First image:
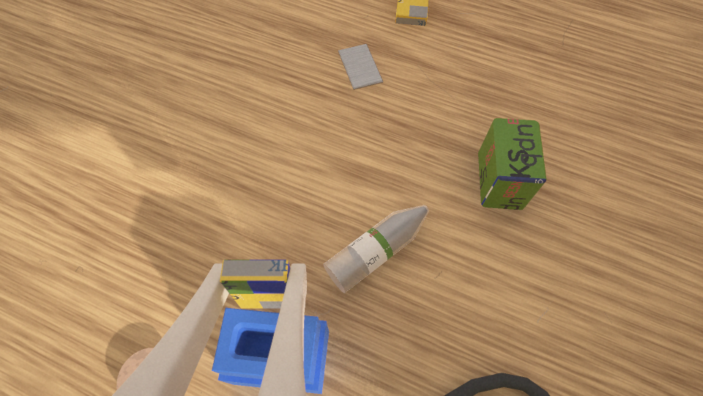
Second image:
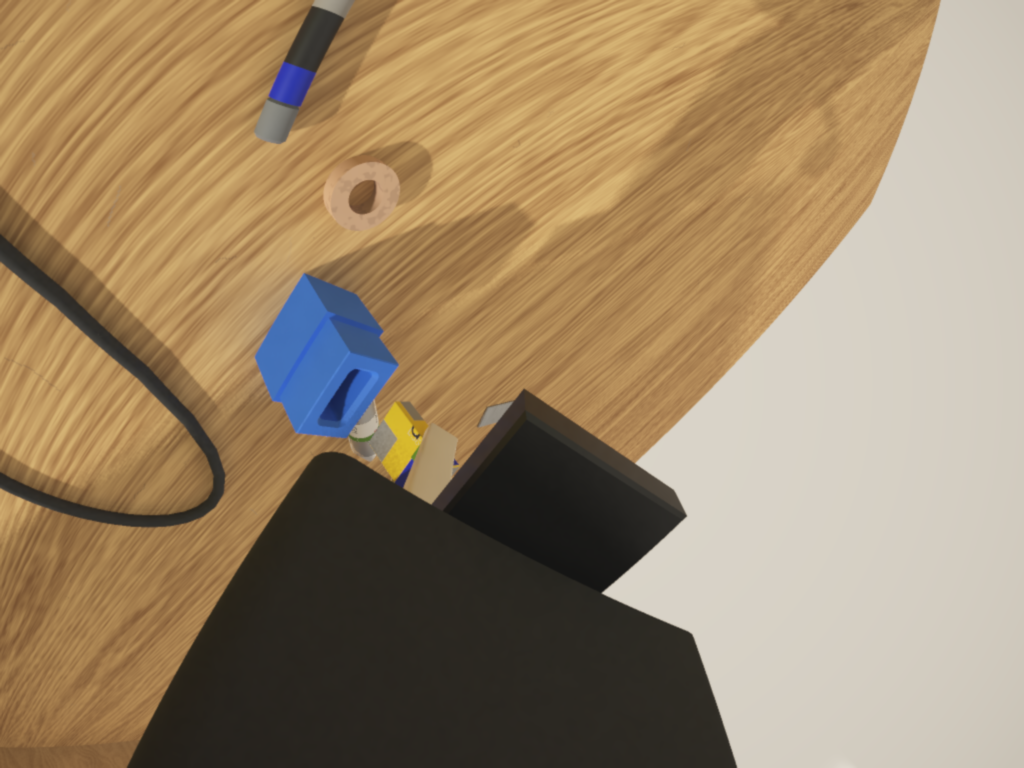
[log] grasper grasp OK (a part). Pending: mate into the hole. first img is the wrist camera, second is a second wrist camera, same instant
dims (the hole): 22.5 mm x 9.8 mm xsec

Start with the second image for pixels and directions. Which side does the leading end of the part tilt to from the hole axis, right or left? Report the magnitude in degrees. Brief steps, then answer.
Leading end at (388, 422)
10 mm back along its center line: (403, 443)
If it were straight, that would be at (402, 443)
The difference has a component of 0.7 px right
At about 3.0 px/mm, that's 0.7 / 3.0 = 0.2 mm
Its rear end leans asin(0.2 / 10) = 1° that way, so its leading end points left
=> 1 degree left

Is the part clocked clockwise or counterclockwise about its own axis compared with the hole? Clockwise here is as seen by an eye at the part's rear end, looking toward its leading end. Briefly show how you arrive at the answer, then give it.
Across its leading end, its midline runs from (375, 441) to (402, 401)
Matched to the hole, that would run from (373, 441) to (403, 401)
So it's rolled about 6° counterclockwise
=> counterclockwise

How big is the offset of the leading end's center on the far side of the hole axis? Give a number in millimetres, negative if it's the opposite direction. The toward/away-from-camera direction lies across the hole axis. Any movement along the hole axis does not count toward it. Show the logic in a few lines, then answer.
The second image: leading end at (388, 422), hole at (347, 399)
The first image: leading end at (269, 298), hole at (265, 342)
Let g be the gap along the axis, d the offset away from the second image's camera, and s the offset to the right in the second image
s ≈ 7.6 mm
In the second image it looks 13.8 mm out along the axis: 0.79 g + 0.62 d - 0.02 s = 13.8
In the first image it looks -11.9 mm across the axis (down is positive): -1.0 d - 0.01 s = -11.9
Solving: g = 8.4 mm, d = 11.8 mm
=> +11.8

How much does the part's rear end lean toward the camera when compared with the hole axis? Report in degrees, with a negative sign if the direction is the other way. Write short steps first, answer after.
If it were straight, the part would be seen about 57° from end-on
It's seen about 59° from end-on
Its rear end leans 59 - 57 = 2° away from the camera, so its leading end points toward the camera
=> -2

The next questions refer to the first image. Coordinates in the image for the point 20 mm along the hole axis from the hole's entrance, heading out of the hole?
(255, 333)

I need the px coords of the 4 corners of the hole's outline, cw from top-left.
(238, 326), (298, 332), (294, 360), (232, 353)

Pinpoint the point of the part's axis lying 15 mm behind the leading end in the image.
(262, 285)

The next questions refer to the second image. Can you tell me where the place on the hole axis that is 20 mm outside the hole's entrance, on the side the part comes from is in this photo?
(374, 443)

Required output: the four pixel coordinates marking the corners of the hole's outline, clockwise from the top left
(354, 371), (376, 376), (341, 425), (319, 422)

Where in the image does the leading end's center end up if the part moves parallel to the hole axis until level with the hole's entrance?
(377, 405)

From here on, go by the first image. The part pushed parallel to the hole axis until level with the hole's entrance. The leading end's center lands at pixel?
(273, 304)

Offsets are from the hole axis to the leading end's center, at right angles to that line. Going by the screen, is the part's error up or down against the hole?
The error is up on the screen.

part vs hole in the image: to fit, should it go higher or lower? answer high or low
low
